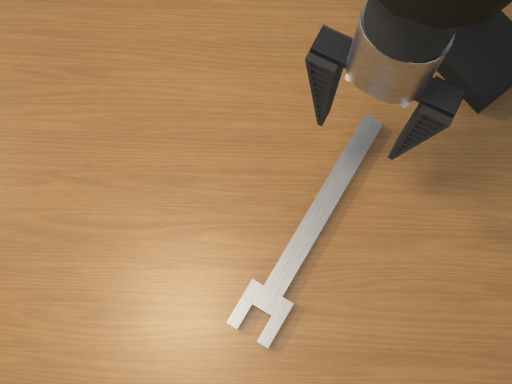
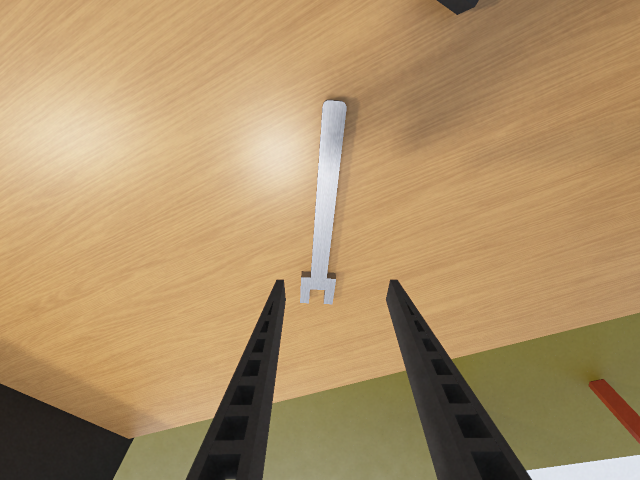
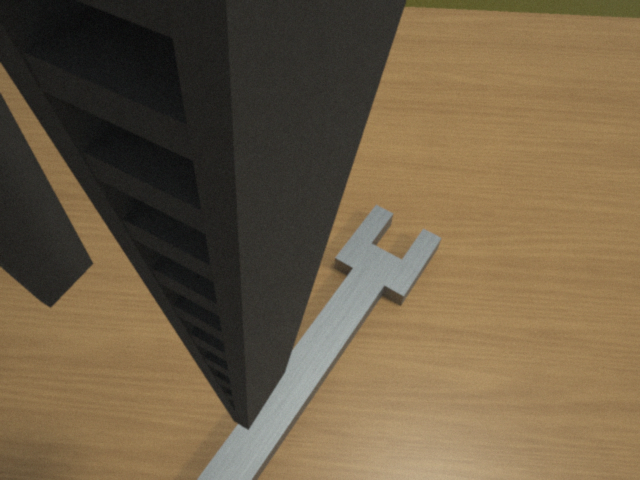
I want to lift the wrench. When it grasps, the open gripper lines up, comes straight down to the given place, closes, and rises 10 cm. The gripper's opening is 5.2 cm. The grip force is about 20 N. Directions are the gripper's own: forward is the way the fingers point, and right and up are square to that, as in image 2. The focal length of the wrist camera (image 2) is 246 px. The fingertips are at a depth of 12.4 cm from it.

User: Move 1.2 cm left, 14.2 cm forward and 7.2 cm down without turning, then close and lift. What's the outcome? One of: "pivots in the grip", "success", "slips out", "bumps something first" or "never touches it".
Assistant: success

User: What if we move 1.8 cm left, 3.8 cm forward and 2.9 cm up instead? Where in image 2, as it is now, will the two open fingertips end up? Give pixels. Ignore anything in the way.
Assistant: (257, 204) and (348, 205)

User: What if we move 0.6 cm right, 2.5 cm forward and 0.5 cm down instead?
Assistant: (300, 267) and (386, 267)

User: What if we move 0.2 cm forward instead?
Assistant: (285, 287) and (386, 286)

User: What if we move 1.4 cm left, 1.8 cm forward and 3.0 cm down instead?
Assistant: (269, 304) and (351, 304)
